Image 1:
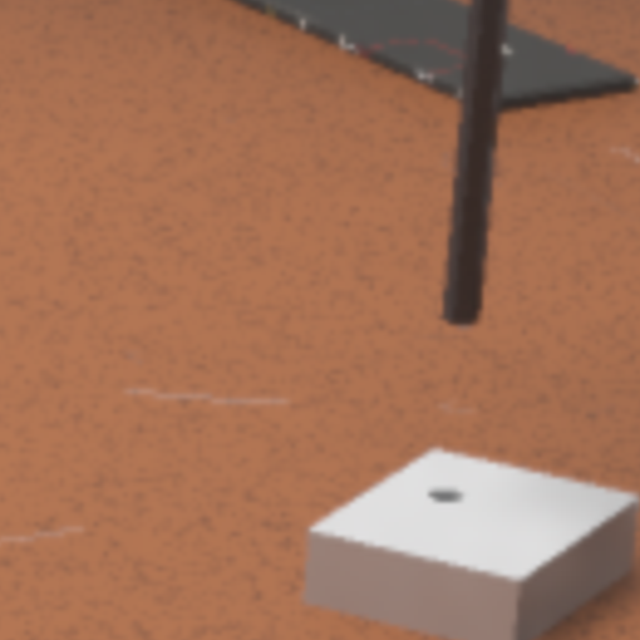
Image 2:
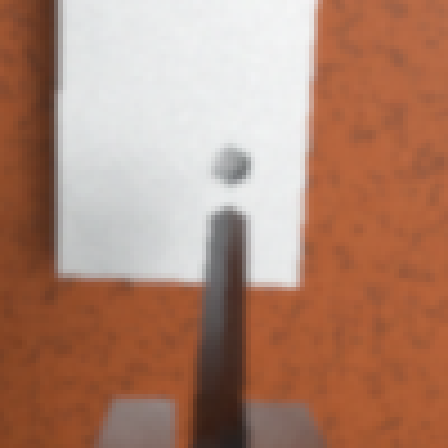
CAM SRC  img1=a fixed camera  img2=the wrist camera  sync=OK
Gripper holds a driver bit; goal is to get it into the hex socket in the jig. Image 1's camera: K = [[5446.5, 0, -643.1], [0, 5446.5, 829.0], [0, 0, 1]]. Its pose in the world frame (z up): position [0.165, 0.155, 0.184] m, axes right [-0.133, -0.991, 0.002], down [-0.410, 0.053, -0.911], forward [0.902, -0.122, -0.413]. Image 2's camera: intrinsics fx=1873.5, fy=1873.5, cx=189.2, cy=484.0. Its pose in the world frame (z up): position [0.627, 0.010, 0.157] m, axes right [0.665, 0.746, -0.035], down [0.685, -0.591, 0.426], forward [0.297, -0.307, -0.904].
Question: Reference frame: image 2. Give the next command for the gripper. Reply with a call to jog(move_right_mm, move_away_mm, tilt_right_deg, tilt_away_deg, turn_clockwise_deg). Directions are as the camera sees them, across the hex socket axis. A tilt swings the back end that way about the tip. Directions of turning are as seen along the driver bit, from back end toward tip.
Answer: jog(-0.1, 0.0, 0, 0, 0)

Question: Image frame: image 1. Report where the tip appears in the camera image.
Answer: (460, 321)

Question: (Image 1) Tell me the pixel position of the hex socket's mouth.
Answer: (446, 495)

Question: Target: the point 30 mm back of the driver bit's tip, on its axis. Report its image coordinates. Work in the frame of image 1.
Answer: (487, 29)

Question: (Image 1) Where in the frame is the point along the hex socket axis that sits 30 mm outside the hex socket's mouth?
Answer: (471, 211)

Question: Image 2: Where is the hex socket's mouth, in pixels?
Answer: (230, 165)

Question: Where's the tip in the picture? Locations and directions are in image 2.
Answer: (228, 225)

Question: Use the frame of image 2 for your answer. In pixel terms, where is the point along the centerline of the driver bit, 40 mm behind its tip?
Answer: (218, 413)

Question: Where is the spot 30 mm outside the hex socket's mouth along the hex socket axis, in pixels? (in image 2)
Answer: (225, 270)

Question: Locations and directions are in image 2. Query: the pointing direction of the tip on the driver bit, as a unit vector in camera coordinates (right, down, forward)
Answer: [0.04, -0.42, 0.90]

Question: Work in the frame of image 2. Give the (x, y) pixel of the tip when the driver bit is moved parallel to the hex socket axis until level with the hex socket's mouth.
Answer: (231, 165)

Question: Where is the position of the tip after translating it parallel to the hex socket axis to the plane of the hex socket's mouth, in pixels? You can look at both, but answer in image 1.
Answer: (445, 495)
